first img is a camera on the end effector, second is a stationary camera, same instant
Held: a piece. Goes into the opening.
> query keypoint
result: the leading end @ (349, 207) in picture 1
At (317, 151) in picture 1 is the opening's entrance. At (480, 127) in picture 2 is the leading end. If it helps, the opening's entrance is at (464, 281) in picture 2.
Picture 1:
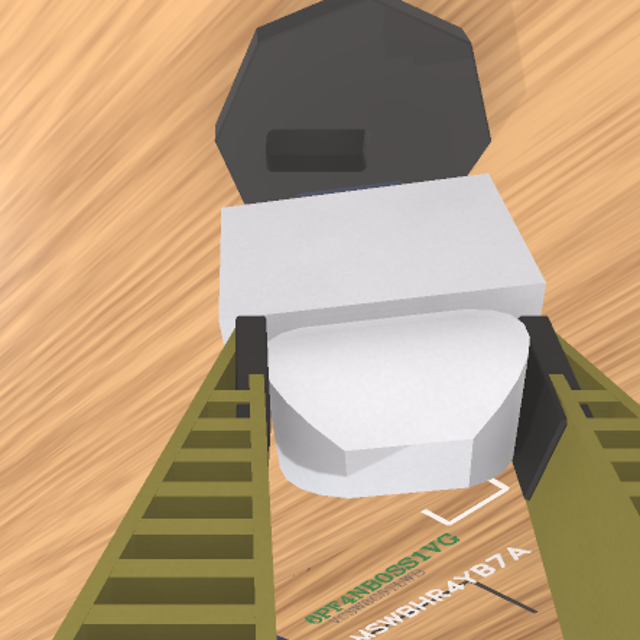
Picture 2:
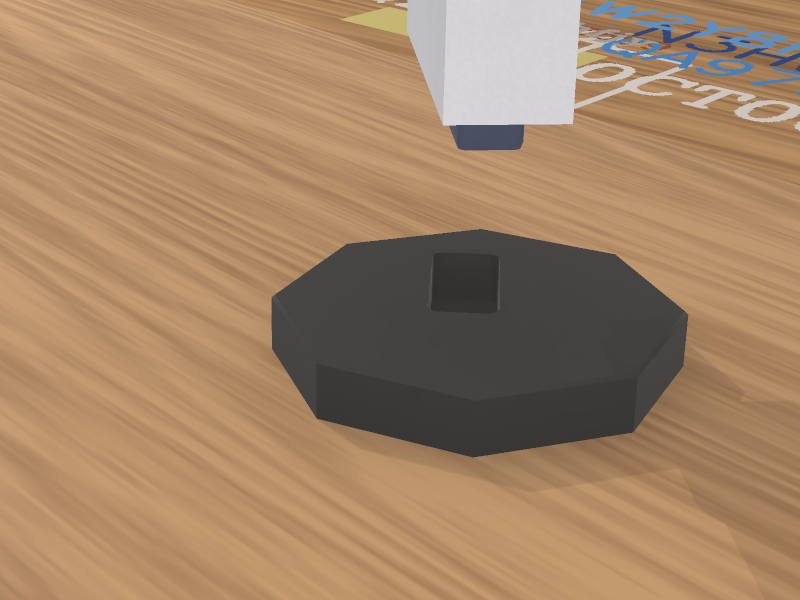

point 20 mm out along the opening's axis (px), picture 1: (324, 192)
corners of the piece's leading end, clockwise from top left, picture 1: (294, 194), (403, 180), (403, 219), (298, 232)
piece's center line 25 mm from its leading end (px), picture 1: (364, 275)
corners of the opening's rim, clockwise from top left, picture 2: (433, 251), (499, 254), (499, 314), (427, 311)
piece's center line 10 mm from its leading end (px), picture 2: (482, 66)
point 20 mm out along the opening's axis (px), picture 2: (469, 170)
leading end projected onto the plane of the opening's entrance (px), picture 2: (473, 292)
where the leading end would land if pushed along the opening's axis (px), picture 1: (335, 145)

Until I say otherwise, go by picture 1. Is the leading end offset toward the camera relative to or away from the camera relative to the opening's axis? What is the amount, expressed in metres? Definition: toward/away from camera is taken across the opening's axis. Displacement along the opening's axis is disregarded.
0.000 m

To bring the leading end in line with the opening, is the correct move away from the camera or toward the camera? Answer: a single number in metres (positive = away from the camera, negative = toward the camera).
0.000

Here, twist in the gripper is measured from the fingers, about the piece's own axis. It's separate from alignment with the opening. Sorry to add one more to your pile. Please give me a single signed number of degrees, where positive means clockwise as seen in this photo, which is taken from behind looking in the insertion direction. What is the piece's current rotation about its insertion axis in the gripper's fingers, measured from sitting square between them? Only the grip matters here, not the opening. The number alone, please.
-9

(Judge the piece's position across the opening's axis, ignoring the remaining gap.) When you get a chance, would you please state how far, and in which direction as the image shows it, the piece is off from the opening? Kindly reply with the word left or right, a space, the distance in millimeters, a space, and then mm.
right 5 mm

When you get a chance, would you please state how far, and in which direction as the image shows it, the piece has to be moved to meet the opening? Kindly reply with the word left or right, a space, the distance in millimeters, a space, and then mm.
left 5 mm

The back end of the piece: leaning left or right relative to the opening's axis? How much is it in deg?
0°

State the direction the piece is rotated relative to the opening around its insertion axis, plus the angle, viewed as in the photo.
counterclockwise, 9°

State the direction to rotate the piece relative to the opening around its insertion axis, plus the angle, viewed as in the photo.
clockwise, 9°
